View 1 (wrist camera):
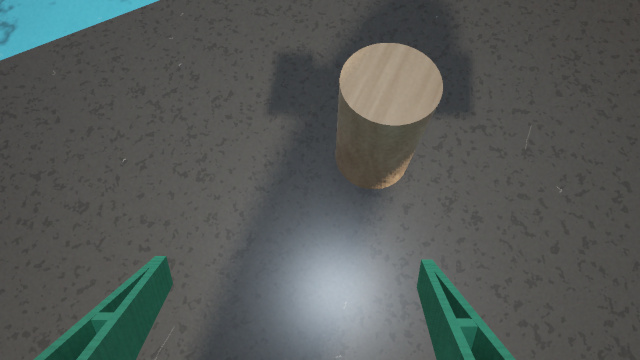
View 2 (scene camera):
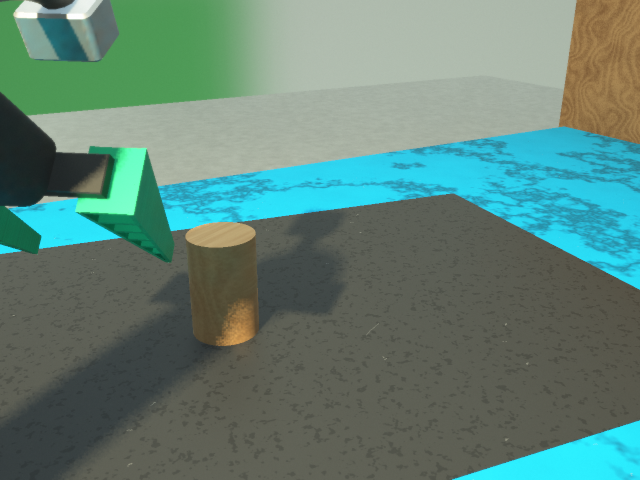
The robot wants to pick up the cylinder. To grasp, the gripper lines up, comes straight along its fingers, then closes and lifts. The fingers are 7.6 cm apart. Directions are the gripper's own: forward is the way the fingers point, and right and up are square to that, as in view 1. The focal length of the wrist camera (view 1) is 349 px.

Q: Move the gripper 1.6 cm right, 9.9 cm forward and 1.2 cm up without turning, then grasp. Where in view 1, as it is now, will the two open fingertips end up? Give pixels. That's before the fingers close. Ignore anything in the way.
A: (267, 131) and (408, 132)

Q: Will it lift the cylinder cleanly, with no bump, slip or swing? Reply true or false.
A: false

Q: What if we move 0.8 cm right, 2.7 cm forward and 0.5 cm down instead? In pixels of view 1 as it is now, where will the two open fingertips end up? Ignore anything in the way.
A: (222, 232) and (422, 234)

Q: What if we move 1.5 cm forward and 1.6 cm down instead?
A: (194, 276) and (404, 279)

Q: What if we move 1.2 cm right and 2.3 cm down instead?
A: (218, 323) and (447, 327)

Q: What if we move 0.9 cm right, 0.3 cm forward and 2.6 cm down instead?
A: (212, 323) and (432, 327)

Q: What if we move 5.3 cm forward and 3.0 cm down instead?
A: (226, 244) and (385, 246)

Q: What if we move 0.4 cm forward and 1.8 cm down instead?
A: (184, 304) and (409, 308)

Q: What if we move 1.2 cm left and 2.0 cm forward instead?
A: (158, 232) and (371, 235)

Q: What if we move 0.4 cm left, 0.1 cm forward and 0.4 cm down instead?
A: (160, 278) and (403, 282)
